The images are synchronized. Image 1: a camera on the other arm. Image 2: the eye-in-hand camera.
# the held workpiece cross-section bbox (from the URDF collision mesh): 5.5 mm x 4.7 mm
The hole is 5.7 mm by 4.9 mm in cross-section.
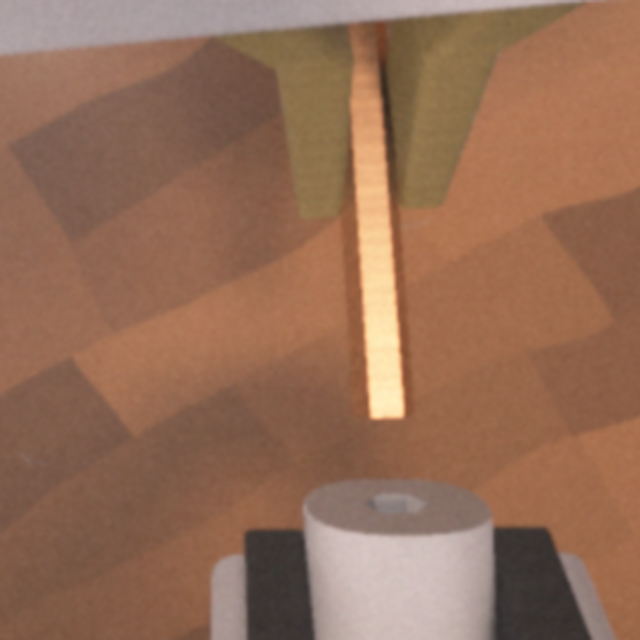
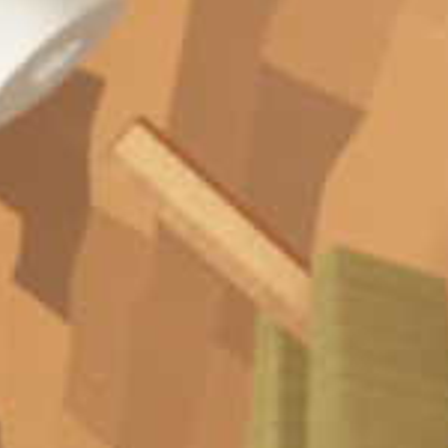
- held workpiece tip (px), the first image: (384, 417)
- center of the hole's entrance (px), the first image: (395, 503)
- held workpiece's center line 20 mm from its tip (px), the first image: (368, 192)
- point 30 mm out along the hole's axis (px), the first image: (383, 167)
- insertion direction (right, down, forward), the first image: [0.02, 1.00, -0.07]
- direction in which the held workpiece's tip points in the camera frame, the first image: [0.04, 0.98, -0.20]
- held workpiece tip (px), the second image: (119, 137)
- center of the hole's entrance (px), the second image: (53, 64)
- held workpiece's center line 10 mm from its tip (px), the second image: (213, 221)
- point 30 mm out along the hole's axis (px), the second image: (303, 339)
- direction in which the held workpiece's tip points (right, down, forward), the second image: [-0.73, -0.65, -0.22]
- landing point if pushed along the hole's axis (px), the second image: (50, 62)
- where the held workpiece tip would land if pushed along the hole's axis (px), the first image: (387, 506)
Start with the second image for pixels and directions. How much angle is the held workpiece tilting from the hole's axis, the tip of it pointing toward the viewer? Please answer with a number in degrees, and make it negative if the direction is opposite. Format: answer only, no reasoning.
4
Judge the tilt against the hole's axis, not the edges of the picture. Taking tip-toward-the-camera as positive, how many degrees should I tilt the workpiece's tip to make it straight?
-4 degrees
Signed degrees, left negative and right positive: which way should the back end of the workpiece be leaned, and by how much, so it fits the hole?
-6°
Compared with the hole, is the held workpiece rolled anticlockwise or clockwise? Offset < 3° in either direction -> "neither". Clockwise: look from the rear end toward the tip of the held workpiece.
neither
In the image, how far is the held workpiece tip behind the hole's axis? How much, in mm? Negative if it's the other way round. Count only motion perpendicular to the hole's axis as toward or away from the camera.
-1
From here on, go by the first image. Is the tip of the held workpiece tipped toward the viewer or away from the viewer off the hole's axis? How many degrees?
7° toward
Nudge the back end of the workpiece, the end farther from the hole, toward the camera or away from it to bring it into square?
Toward the camera
